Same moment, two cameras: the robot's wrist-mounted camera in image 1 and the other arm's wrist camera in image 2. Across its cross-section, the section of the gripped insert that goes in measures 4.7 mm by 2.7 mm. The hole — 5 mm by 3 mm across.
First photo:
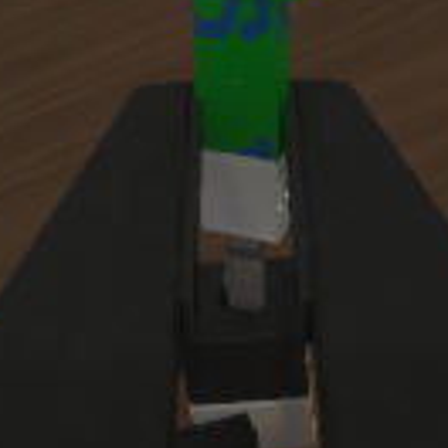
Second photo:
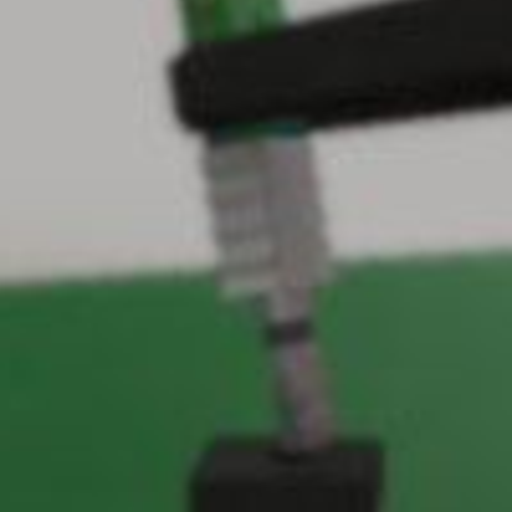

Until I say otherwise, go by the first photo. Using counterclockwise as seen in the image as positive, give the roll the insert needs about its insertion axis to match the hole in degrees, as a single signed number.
21
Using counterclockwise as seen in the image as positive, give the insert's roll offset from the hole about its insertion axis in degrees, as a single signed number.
-21
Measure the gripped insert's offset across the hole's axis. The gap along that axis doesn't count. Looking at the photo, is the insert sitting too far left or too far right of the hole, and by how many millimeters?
Too far right, 0.9 mm
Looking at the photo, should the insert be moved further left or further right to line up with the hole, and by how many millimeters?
Further left, 0.9 mm
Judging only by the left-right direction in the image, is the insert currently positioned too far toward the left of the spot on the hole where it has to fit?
No
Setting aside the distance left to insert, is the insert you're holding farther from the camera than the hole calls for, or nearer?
Nearer
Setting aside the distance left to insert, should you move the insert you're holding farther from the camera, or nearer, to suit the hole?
Farther
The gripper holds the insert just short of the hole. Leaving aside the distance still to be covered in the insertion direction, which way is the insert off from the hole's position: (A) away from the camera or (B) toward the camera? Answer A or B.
B
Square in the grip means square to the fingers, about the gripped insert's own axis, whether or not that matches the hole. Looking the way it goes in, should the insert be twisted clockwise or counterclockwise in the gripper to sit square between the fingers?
It should be twisted counterclockwise in the gripper.
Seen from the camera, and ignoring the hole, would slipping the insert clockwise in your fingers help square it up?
No
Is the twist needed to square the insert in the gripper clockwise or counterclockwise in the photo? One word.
counterclockwise
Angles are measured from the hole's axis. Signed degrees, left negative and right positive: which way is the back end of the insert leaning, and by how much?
+6°
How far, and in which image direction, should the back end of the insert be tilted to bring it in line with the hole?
6° to the left
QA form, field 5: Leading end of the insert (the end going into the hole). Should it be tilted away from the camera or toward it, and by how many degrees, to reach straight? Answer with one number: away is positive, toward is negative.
9°
